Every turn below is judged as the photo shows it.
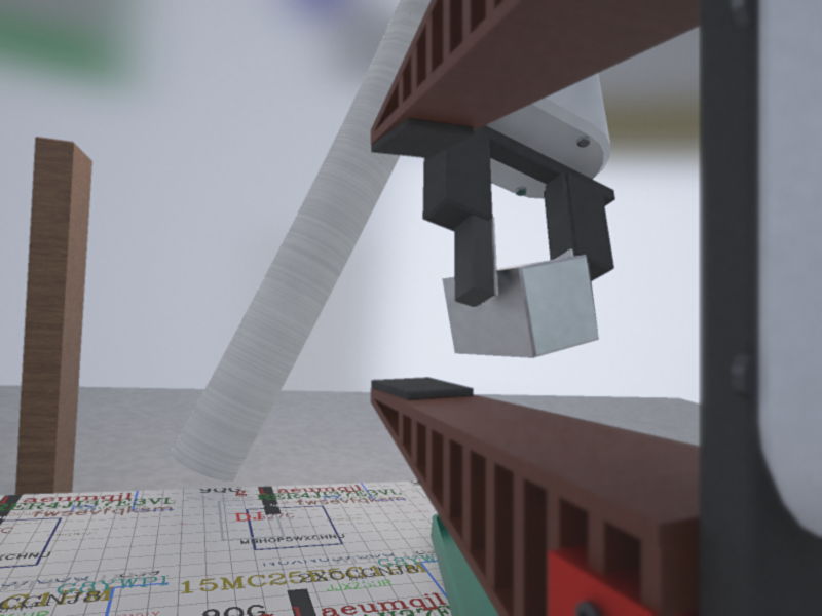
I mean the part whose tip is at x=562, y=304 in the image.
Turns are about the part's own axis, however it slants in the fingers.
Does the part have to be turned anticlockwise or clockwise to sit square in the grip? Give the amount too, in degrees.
25° clockwise
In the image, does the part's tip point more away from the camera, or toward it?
toward
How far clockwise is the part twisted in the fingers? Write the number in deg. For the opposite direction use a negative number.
-25
